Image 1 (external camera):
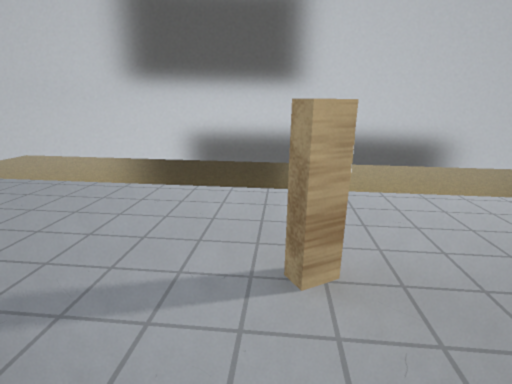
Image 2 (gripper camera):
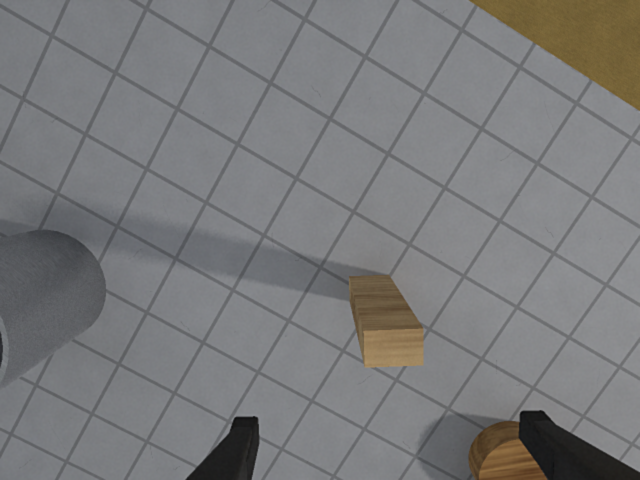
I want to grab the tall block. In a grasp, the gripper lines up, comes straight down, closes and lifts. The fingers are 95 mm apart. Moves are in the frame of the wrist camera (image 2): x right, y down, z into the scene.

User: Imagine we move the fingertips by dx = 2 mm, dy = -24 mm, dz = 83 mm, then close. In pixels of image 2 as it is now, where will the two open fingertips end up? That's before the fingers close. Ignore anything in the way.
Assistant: (283, 322) and (455, 318)

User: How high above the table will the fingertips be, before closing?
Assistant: 89 mm

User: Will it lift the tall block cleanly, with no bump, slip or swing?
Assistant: Yes
